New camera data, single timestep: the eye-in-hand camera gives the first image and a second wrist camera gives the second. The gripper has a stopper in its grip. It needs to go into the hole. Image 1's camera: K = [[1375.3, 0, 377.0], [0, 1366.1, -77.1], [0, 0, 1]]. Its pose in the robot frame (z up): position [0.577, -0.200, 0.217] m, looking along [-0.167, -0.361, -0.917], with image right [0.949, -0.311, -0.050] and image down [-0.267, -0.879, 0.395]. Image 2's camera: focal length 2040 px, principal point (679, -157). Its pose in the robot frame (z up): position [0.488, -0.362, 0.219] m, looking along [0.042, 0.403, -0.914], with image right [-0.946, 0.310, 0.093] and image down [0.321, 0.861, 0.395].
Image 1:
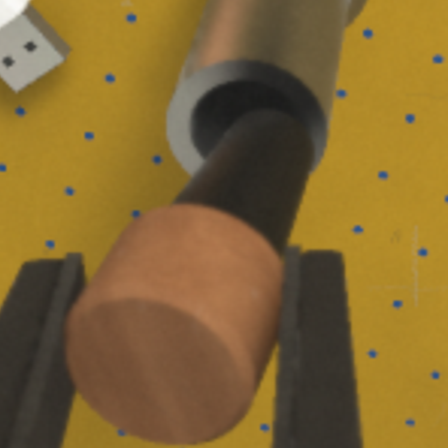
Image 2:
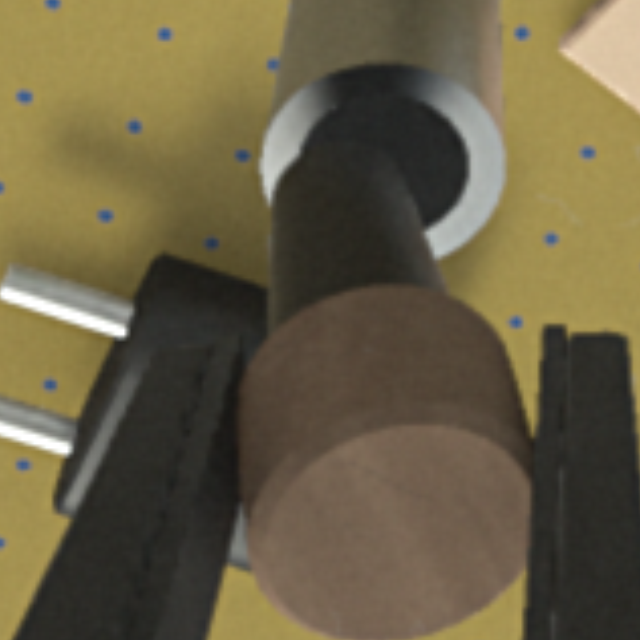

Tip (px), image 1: (271, 148)
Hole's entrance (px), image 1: (246, 130)
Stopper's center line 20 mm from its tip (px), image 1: (219, 247)
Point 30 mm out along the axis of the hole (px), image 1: (206, 284)
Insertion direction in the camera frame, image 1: [0.05, -0.39, 0.92]
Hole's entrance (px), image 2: (384, 168)
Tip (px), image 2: (338, 198)
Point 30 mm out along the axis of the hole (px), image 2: (367, 400)
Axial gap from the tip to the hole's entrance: 4.1 mm
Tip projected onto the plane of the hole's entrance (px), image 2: (341, 171)
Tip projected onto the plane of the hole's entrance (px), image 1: (275, 130)
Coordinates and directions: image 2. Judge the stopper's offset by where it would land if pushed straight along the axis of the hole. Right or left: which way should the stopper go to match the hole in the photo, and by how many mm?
Right, 3.4 mm
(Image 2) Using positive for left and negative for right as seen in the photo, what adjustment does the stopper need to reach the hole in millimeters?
-3.4 mm
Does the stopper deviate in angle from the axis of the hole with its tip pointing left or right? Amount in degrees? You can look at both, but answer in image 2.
9.1° left
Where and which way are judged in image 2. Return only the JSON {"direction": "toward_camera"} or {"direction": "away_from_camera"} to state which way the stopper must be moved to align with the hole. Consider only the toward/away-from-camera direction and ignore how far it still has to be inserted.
{"direction": "toward_camera"}
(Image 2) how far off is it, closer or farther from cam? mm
farther, 0.6 mm
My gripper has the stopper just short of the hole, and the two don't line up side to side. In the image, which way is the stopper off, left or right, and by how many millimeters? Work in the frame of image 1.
Right, 3.4 mm
